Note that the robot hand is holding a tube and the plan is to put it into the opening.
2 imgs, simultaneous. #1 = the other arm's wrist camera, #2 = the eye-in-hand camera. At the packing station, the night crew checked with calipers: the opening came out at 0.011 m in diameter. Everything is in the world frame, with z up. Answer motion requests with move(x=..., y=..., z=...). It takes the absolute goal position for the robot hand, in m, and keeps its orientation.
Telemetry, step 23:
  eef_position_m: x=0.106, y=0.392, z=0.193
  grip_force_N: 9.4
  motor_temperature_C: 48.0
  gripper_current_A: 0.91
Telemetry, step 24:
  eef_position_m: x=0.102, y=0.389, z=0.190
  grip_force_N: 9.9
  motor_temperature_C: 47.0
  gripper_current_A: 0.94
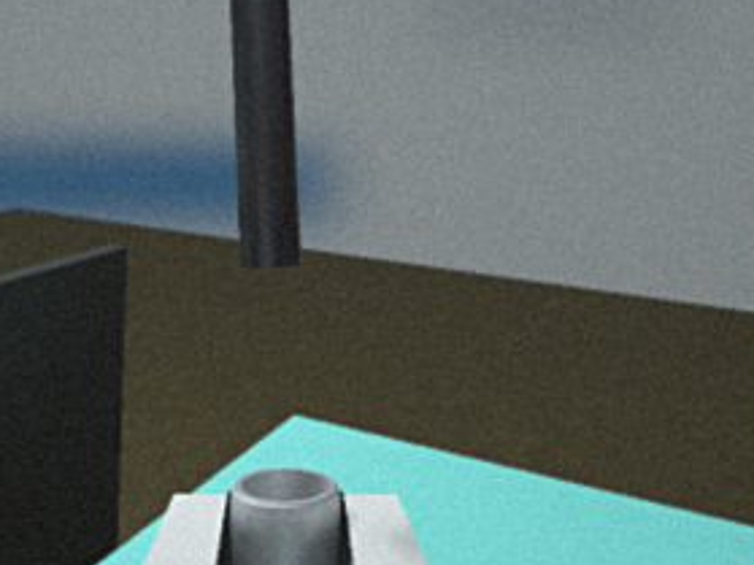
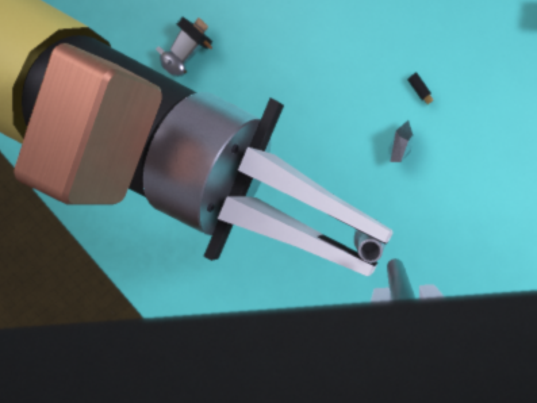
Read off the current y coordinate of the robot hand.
0.389
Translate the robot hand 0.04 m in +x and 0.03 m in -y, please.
move(x=0.142, y=0.359, z=0.190)
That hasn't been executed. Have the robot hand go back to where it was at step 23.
move(x=0.106, y=0.392, z=0.193)
